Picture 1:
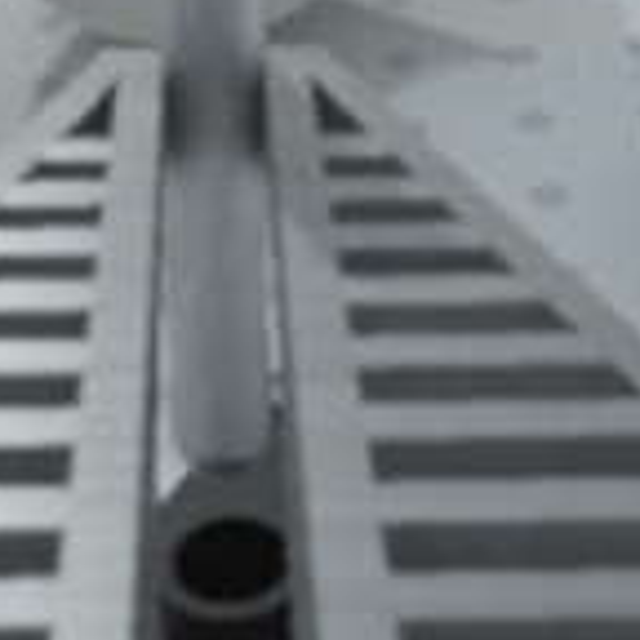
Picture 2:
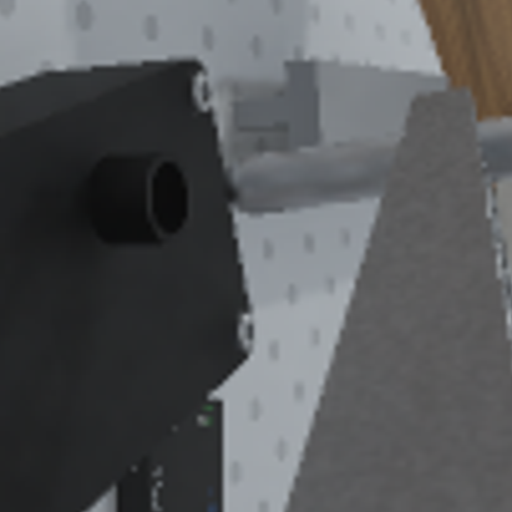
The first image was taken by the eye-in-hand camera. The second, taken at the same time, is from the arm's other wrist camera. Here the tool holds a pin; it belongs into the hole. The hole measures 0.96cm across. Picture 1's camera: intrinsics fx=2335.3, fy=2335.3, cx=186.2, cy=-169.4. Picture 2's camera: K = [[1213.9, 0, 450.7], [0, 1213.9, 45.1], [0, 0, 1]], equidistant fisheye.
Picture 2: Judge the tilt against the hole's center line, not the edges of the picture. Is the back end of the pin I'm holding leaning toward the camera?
No.
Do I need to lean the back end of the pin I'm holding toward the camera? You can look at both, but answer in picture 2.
Yes.
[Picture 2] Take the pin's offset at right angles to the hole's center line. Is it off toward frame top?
Yes
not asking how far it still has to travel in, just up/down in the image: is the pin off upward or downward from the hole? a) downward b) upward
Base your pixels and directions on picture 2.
b
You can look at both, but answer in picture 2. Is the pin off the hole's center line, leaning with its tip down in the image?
yes
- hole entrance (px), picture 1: [231, 559]
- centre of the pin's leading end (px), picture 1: [221, 469]
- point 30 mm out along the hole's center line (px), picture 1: [196, 247]
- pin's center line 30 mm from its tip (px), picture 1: [214, 106]
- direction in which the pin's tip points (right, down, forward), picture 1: [0.02, 0.96, 0.28]
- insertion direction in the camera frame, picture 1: [0.09, 0.89, 0.45]
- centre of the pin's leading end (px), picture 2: [226, 189]
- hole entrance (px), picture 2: [170, 198]
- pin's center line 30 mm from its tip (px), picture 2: [456, 156]
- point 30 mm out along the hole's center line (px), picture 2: [383, 187]
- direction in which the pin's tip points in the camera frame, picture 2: [-0.98, 0.16, 0.11]
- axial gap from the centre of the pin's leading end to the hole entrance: 8.1 mm
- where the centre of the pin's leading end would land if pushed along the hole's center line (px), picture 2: [172, 191]
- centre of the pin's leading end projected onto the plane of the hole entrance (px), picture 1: [230, 549]
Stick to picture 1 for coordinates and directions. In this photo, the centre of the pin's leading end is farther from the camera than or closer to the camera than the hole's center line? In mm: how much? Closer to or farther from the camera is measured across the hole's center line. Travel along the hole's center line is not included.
farther, 1.1 mm
